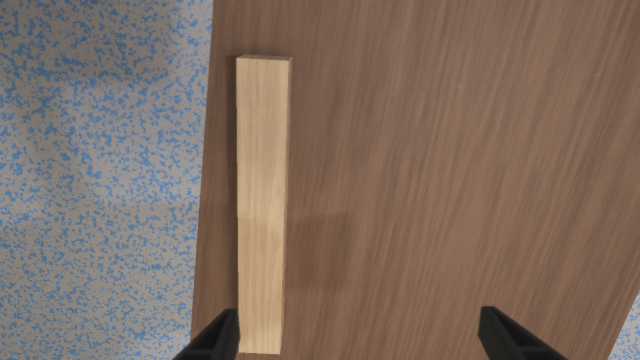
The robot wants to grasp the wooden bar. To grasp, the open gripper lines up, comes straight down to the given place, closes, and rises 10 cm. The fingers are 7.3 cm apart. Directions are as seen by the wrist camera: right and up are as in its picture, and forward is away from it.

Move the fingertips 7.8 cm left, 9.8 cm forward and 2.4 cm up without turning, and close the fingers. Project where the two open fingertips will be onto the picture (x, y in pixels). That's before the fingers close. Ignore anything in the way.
(123, 218) and (262, 216)

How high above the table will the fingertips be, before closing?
1.2 cm

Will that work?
No.

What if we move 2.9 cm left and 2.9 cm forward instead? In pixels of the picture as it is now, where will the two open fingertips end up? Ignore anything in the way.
(176, 297) and (372, 295)
